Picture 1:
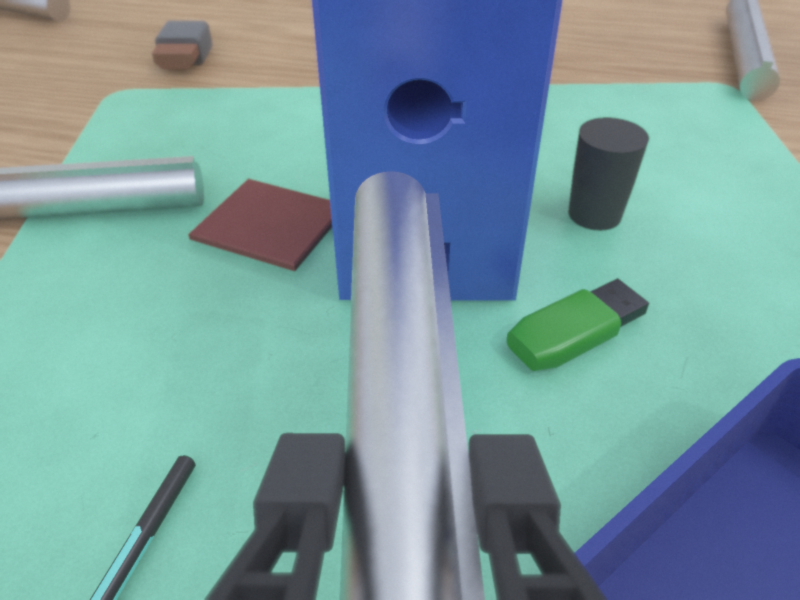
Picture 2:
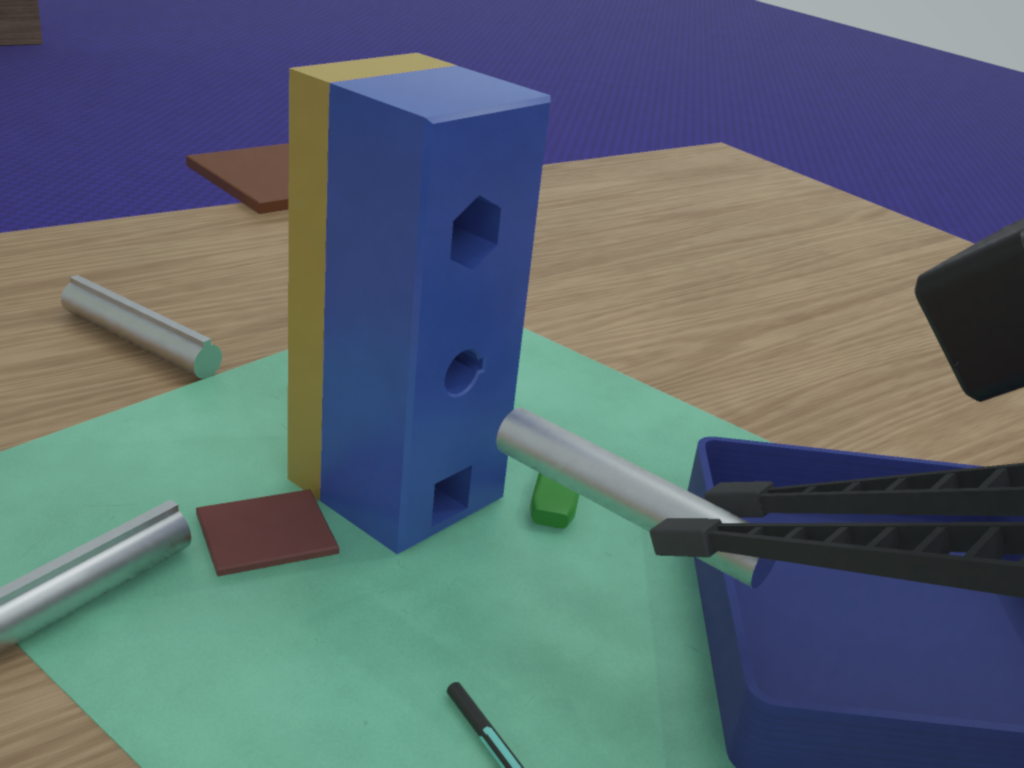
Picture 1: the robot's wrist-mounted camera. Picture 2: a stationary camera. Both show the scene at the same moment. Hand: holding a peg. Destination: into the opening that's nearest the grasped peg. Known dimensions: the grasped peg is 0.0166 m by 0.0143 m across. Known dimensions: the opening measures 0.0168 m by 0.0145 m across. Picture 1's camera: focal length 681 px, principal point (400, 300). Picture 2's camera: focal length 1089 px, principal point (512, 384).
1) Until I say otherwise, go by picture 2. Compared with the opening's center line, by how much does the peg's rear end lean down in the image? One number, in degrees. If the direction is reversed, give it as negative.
-1

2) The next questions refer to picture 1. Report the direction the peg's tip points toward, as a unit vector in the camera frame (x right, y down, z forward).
[-0.03, -0.69, 0.72]

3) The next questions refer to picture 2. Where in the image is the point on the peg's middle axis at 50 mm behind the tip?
(656, 505)

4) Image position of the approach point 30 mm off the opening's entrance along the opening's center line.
(537, 412)

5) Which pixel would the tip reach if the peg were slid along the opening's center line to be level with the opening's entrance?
(448, 394)

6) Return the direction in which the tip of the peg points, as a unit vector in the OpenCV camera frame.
[-0.76, -0.38, 0.53]

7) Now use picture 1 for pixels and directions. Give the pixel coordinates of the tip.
(390, 202)

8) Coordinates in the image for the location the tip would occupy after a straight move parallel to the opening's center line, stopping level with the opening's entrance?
(393, 133)

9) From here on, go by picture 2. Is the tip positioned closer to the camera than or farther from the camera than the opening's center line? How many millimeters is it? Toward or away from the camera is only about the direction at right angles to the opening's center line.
closer, 2 mm

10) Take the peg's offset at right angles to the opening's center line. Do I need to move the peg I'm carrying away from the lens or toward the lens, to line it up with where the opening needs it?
I need to move it away from the lens.

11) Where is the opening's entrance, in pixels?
(463, 373)

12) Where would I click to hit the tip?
(512, 430)

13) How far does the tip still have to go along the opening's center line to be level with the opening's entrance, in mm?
27 mm

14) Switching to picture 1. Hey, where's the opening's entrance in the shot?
(419, 112)

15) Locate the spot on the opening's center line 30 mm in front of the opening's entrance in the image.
(421, 189)

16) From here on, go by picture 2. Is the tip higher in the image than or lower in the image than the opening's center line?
lower

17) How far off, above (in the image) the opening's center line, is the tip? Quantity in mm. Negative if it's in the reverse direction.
-8

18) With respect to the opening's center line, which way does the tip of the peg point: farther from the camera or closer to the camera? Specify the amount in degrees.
closer, 2°

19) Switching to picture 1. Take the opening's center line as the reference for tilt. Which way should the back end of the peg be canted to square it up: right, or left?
It should be canted left.
